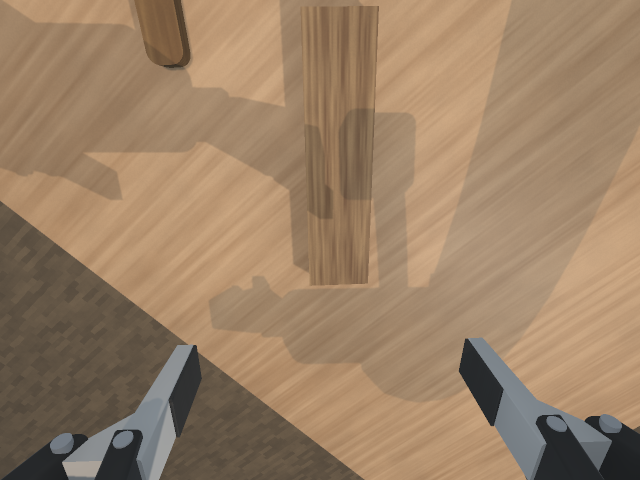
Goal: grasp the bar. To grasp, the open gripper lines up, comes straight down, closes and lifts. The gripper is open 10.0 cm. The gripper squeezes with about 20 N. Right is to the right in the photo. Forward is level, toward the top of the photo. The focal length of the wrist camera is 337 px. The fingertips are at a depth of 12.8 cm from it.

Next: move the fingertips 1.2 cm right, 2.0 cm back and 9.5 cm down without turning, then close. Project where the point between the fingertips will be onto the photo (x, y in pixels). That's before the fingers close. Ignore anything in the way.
(338, 282)

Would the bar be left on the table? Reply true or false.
false

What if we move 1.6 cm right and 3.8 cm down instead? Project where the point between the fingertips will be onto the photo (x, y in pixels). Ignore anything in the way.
(359, 303)

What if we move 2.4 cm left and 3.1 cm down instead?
(276, 313)
